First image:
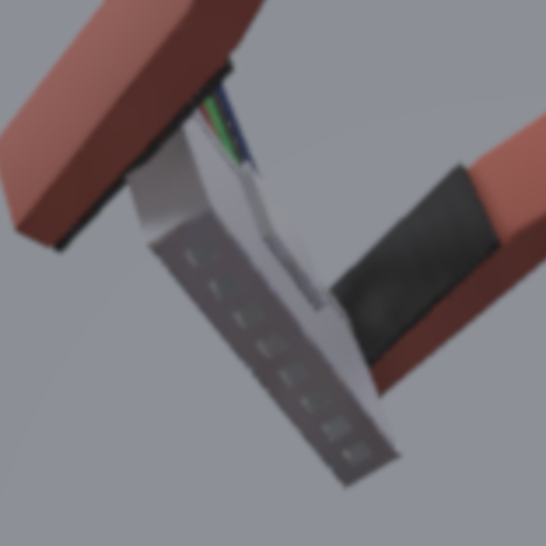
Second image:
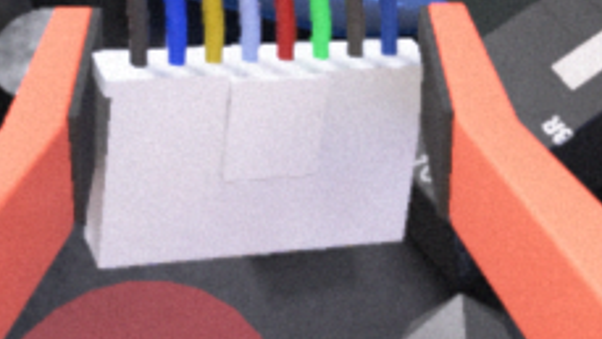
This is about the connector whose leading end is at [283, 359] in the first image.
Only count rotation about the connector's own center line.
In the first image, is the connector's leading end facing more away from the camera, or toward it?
toward

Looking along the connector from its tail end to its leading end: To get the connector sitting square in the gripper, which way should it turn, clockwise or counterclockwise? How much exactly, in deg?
18.4° clockwise

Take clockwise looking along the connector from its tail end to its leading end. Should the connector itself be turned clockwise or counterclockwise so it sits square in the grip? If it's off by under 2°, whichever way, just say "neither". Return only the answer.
clockwise

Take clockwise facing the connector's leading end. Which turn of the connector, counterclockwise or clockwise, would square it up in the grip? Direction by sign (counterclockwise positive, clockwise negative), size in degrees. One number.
18.4

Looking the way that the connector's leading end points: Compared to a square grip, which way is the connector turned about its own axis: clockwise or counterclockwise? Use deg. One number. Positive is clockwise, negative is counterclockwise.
-18.4
